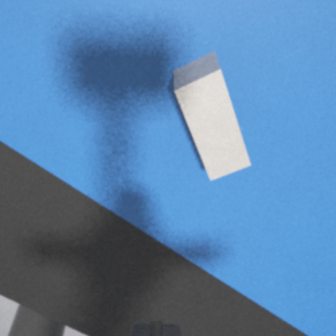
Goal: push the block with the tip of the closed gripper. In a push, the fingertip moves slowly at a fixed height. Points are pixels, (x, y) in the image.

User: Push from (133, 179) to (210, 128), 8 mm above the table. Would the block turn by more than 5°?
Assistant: Yes
